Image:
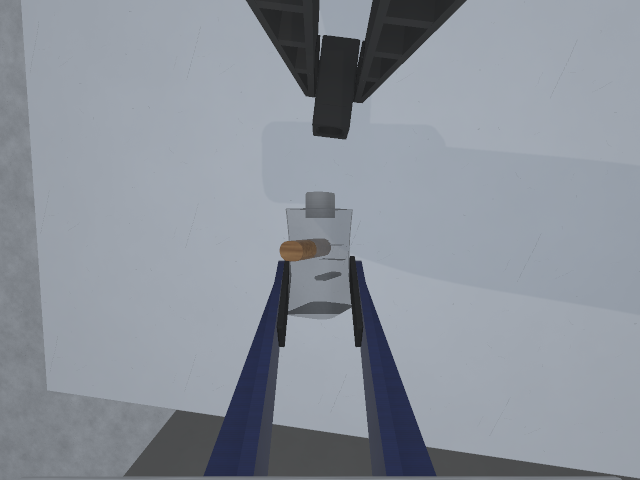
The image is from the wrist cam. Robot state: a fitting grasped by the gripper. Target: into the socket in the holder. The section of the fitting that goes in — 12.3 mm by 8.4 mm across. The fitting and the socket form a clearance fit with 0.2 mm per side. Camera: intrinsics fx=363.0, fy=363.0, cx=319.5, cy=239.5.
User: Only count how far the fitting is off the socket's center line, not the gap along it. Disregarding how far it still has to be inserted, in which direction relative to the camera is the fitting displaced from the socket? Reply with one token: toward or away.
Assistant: toward

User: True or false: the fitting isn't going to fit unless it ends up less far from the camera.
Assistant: False

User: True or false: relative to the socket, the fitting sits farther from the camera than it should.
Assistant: False

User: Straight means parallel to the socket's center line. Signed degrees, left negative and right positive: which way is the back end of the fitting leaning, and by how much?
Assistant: +7°

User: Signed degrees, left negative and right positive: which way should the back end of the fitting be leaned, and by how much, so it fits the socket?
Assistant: -7°

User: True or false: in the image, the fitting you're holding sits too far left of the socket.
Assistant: True

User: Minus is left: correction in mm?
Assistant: 0.8 mm

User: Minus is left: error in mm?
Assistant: -0.8 mm
